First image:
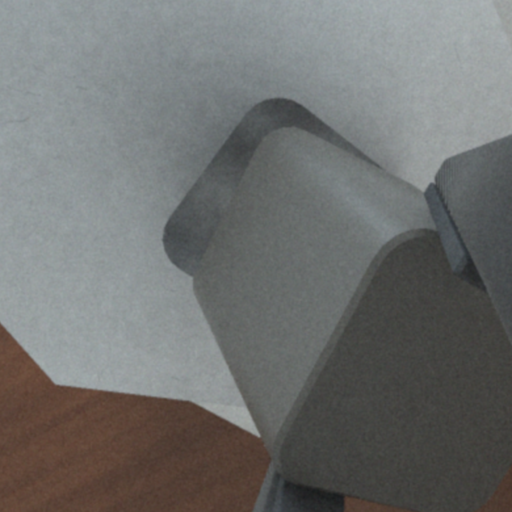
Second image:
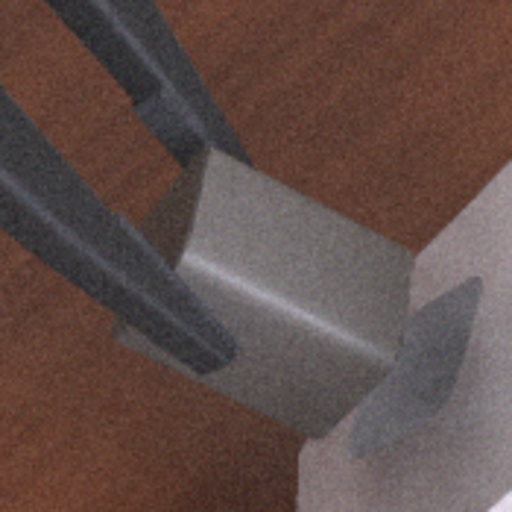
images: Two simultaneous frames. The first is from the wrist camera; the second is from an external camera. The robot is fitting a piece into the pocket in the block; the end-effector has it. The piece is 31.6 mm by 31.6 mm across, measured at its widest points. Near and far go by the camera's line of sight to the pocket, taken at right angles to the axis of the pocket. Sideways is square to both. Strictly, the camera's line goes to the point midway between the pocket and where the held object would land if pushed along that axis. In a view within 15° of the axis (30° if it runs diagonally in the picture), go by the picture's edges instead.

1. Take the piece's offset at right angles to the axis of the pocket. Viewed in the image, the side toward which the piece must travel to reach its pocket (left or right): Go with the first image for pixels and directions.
Left
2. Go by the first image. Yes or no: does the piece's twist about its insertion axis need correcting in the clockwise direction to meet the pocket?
Yes
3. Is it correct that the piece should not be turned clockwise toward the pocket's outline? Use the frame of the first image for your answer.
No
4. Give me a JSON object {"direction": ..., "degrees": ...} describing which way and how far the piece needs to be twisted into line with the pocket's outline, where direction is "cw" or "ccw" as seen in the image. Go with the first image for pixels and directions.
{"direction": "cw", "degrees": 10}
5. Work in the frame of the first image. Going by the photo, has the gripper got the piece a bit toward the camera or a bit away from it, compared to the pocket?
A bit away from the camera, 1 mm.
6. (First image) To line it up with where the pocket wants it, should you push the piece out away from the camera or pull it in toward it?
Pull in
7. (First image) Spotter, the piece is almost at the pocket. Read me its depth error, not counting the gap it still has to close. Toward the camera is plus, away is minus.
-1 mm
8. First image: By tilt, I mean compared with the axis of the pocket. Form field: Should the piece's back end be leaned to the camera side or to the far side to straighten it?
The back end should be leaned 5° to the camera side.
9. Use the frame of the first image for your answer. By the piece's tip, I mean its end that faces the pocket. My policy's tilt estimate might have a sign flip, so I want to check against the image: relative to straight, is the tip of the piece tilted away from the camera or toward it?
The tip is tilted toward the camera.
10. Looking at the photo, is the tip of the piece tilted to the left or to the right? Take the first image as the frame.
To the left.
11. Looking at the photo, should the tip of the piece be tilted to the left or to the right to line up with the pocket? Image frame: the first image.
To the right.
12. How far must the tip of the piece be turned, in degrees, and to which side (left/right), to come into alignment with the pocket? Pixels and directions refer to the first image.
5 degrees, right
